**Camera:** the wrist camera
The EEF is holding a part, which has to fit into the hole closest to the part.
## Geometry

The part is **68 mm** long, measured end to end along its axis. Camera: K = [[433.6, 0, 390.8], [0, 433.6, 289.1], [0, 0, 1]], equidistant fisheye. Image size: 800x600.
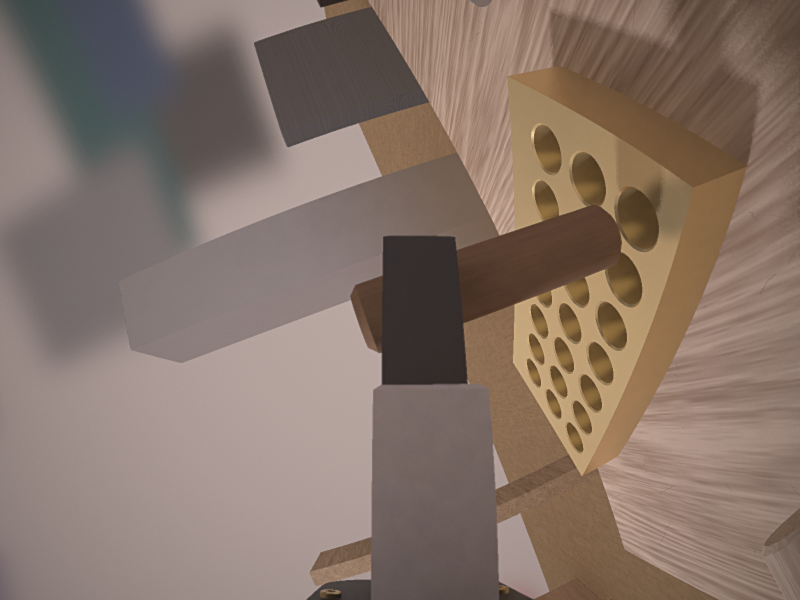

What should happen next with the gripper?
Shift the part 0.7 mm up in the image and 0.9 mm closer to the camera. Then push it straight in.
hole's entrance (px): [635, 219]
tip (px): [607, 233]
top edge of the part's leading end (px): [598, 210]
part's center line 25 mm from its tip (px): [526, 262]
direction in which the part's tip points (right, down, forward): [0.94, -0.33, 0.05]
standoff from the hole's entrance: 10.4 mm
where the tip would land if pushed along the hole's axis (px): [634, 222]
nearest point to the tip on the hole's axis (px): [607, 230]
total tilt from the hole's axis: 2.3°
